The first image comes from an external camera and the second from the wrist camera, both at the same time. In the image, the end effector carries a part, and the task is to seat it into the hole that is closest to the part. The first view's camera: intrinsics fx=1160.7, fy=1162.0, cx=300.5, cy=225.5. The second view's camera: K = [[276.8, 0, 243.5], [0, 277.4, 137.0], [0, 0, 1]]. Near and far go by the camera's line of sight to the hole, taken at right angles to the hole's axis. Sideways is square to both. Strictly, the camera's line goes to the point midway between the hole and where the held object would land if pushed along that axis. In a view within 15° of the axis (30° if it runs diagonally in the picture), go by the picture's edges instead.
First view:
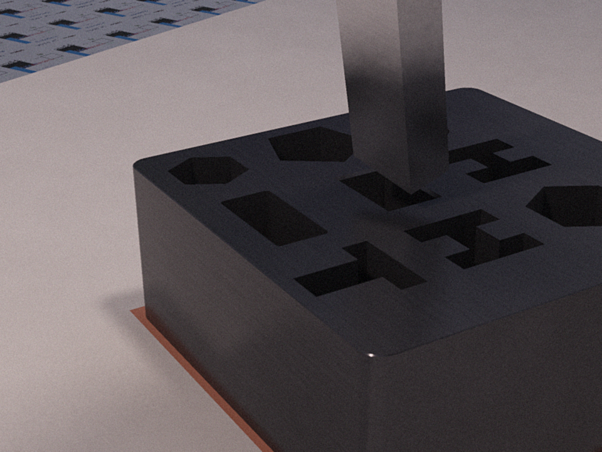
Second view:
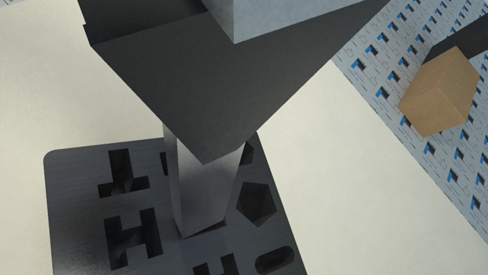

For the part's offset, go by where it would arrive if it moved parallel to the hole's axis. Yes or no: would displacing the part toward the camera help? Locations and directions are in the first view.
No
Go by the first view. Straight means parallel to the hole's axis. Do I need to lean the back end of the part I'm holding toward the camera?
No.
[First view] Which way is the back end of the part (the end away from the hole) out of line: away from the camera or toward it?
Toward it
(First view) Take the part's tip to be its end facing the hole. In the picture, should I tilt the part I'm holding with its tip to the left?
Yes
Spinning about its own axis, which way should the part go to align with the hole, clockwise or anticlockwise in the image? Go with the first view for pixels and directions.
It should go clockwise.
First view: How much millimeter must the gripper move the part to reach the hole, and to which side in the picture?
4.4 mm to the left
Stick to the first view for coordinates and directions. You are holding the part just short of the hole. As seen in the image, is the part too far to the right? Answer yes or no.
Yes
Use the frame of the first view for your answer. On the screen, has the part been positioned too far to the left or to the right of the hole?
It has been positioned too far to the right.
